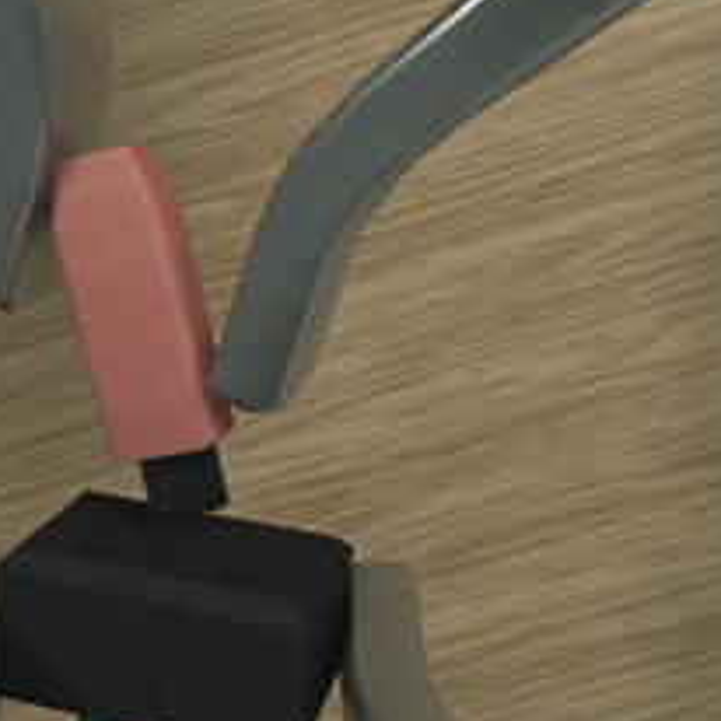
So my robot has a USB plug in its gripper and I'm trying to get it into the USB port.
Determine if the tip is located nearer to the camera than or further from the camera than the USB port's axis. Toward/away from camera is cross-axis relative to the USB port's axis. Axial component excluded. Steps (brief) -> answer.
Tip at (191, 510), USB port at (114, 532)
Gap along the axis ≈ 4.4 mm
Pushed straight in, it lands at (189, 550)
Its miss has a component of 20.0 px nearer to the camera
Scale that way ≈ 4.78 px/mm
Offset = 20.0 / 4.78 = 4.2 mm
Answer: nearer

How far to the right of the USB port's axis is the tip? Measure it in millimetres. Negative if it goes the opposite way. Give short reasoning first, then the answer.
Tip at (191, 510), USB port at (114, 532)
Gap along the axis ≈ 4.4 mm
Pushed straight in, it lands at (189, 550)
Its miss has a component of 76.4 px to the right
Scale that way ≈ 9.97 px/mm
Offset = 76.4 / 9.97 = 7.7 mm
Answer: 7.7

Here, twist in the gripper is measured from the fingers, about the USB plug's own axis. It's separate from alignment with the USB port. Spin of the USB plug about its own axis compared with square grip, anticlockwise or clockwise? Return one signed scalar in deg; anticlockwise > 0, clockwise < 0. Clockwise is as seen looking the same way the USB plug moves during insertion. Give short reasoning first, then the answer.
Across its tip, its midline runs from (154, 516) to (228, 504)
Square in the fingers, that would run from (154, 517) to (229, 504)
So it's rolled about 2° clockwise
Answer: -2

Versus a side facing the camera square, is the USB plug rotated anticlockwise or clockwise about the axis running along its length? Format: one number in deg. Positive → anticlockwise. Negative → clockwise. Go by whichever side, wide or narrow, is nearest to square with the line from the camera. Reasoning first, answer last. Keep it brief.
Across its tip, its midline runs from (154, 516) to (228, 504)
Square to the camera, that would run from (151, 523) to (231, 498)
So it's rolled about 27° clockwise
Answer: -27

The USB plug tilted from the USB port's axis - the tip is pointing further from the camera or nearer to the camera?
nearer

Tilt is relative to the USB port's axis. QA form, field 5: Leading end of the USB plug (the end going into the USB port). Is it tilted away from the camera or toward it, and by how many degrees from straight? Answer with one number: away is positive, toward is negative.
-10°

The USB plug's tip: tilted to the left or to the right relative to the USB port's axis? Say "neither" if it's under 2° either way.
right

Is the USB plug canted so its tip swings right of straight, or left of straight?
Right

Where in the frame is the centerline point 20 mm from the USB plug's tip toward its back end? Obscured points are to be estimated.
(143, 320)

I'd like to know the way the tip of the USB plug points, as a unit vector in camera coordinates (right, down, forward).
[0.22, 0.97, 0.10]

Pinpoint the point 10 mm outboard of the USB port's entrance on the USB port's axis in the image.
(117, 442)

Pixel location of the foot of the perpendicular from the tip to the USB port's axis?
(115, 493)
